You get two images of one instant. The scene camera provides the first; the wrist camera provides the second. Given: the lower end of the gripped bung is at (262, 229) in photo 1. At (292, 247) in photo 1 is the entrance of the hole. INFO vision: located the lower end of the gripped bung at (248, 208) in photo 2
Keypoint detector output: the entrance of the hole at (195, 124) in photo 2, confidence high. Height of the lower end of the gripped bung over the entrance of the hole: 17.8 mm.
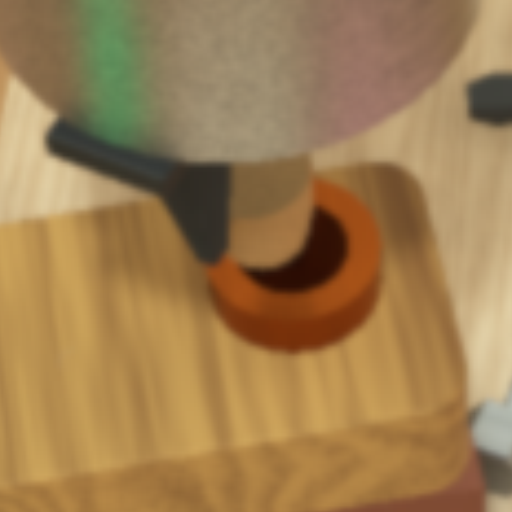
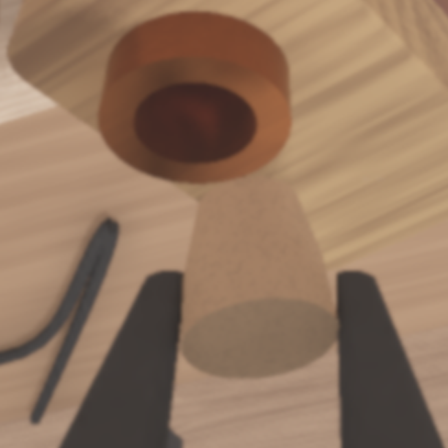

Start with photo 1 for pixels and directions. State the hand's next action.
Swing the gripped bung's rear end 2.7° right and 4.1° to the far side, pivoting on its leading end. Shift the gripped bung 5.2 mm right and 8.0 mm to the far side. Then push it straight in.

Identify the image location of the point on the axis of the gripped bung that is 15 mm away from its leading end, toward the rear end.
(254, 187)

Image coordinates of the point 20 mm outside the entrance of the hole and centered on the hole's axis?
(286, 186)

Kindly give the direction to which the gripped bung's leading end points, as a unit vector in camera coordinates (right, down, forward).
[0.10, 0.58, 0.81]

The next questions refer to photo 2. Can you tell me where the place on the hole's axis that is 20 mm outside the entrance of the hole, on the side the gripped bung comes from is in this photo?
(188, 221)

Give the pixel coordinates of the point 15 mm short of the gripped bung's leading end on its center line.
(256, 293)

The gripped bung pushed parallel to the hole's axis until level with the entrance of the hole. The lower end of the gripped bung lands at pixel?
(249, 123)

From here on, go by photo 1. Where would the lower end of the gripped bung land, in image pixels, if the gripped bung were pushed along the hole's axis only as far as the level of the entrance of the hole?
(268, 283)
